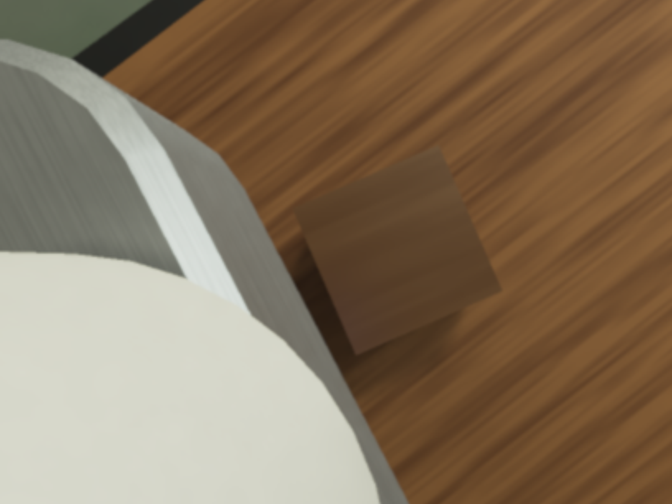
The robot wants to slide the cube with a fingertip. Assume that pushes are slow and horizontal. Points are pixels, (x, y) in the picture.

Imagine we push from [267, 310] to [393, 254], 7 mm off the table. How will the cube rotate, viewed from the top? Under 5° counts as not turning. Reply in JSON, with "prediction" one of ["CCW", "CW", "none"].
{"prediction": "none"}

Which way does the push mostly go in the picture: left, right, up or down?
right
